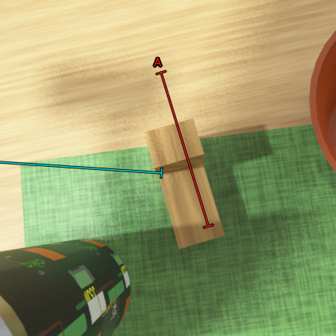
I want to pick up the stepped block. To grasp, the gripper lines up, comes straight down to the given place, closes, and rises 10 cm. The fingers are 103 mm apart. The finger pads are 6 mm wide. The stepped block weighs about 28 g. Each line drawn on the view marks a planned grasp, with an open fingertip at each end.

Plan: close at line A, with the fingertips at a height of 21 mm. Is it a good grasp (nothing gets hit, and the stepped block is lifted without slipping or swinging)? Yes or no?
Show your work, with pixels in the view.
Open fingertips: (161, 72) and (208, 226)
Way in: clear.
The fingers overlap it by 16 mm from their tips.
Width at the pads: 21 mm
Once gripped, the pads press on it head-on.
Weight: about 28 g
Center of mass: (182, 177), 18 mm horizontally from the middle of where it's gripped
The pads can hold that.
Answer: Yes
